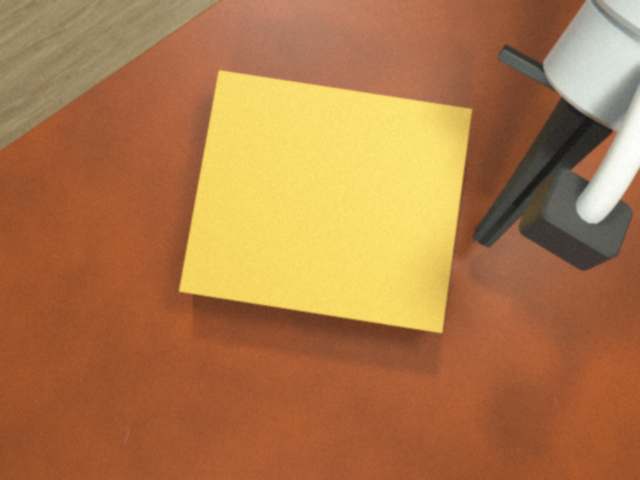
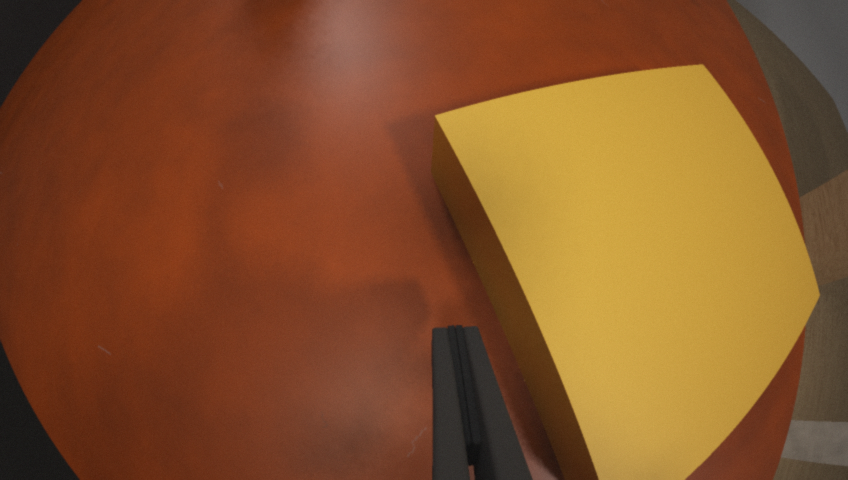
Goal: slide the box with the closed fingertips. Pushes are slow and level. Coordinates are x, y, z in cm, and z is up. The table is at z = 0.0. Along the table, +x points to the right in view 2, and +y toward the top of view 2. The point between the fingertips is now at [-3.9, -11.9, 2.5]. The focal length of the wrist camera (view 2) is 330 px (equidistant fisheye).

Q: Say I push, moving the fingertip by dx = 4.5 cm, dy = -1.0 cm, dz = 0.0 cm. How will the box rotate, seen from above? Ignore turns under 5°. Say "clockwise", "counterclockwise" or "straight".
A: counterclockwise

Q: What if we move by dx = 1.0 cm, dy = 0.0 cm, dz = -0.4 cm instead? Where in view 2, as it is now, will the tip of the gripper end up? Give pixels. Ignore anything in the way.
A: [486, 338]

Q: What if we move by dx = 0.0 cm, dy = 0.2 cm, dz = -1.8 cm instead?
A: [448, 334]

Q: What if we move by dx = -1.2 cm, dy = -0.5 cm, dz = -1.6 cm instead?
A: [414, 353]

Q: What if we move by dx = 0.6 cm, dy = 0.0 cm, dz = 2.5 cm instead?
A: [491, 339]

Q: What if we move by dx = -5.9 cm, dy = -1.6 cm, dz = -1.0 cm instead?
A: [271, 379]

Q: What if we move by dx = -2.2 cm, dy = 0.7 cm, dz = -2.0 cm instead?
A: [386, 318]
